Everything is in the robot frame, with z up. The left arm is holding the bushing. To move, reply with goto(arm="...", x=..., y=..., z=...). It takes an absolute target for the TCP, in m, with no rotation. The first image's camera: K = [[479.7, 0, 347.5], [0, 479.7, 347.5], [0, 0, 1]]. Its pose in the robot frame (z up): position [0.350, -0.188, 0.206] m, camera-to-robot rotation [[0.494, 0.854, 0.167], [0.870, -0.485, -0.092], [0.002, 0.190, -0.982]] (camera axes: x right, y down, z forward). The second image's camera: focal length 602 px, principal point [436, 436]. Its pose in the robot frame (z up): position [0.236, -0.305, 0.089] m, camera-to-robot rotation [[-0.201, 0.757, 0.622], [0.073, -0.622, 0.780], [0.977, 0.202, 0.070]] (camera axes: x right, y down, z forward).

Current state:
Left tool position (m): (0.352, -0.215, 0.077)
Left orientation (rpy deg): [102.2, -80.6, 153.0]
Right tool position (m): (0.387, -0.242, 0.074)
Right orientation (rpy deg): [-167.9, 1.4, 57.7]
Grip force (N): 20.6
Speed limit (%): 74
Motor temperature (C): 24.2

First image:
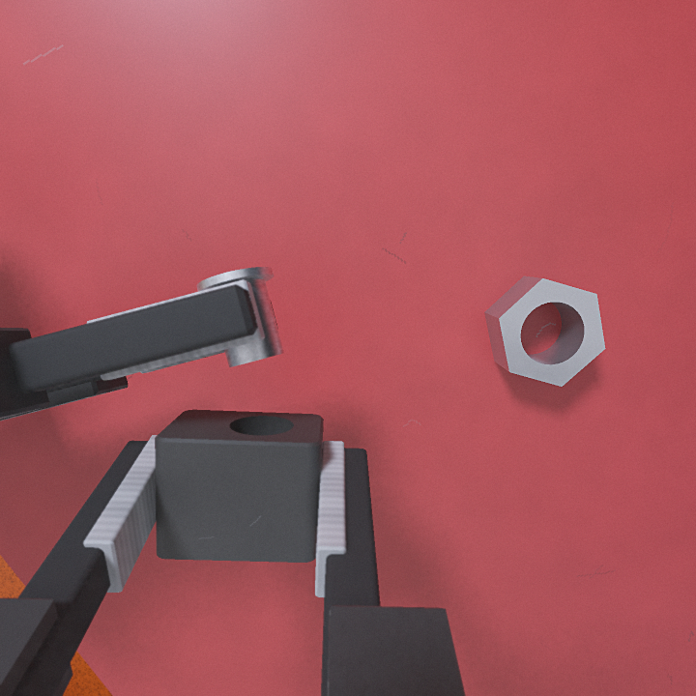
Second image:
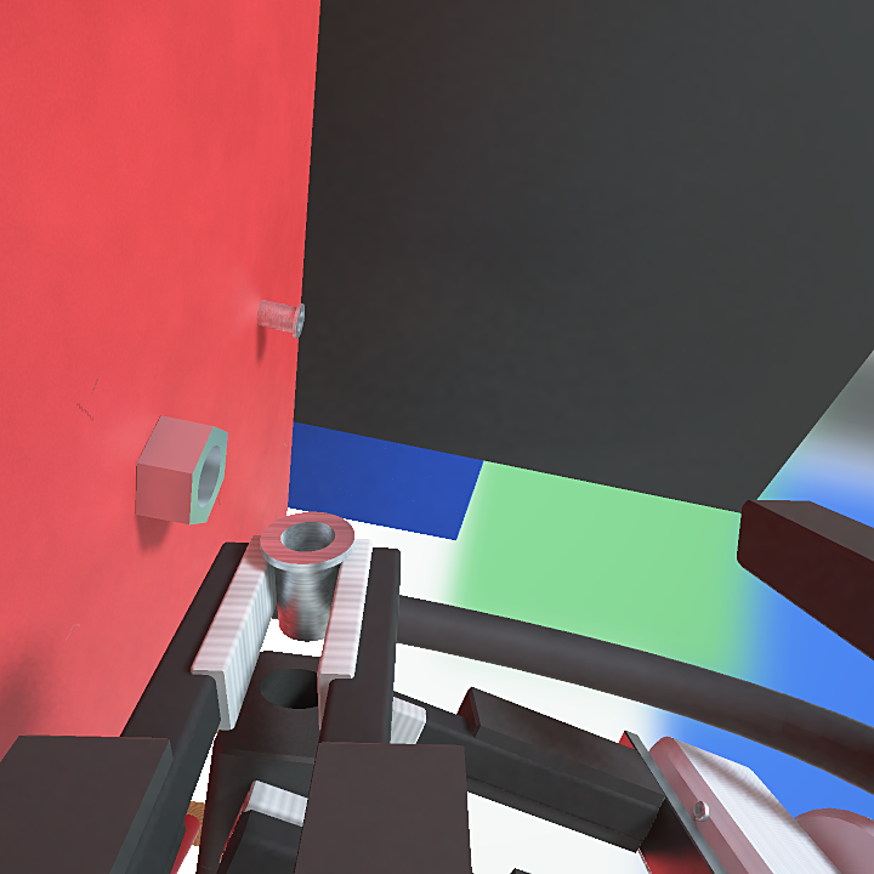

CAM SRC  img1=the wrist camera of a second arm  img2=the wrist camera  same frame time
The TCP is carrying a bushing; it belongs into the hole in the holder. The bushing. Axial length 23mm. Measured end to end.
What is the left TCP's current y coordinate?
-0.215
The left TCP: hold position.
goto(arm="left", x=0.352, y=-0.215, z=0.077)
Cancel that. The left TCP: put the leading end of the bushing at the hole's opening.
goto(arm="left", x=0.368, y=-0.224, z=0.077)
